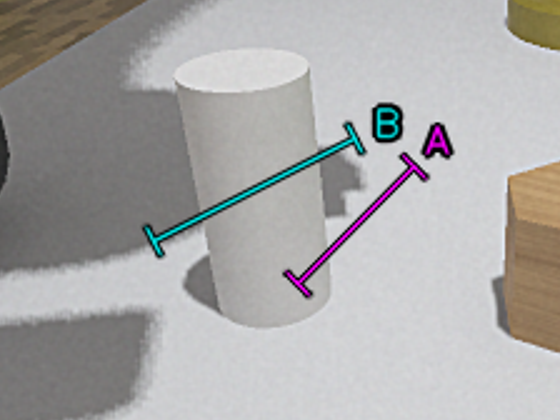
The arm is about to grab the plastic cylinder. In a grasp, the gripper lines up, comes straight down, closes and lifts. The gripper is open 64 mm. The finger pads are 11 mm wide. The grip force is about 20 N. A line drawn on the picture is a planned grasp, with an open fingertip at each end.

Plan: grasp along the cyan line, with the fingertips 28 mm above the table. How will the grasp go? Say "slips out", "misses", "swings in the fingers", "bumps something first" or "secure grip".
secure grip
